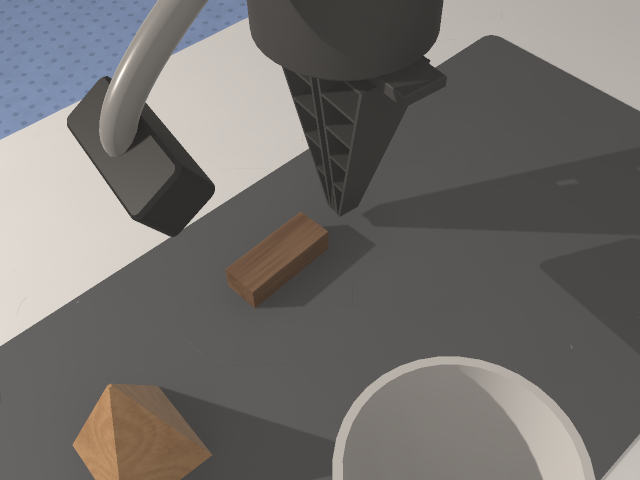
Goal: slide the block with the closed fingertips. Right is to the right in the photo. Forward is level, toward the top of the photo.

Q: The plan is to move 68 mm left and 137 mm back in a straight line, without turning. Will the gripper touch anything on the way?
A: Yes.
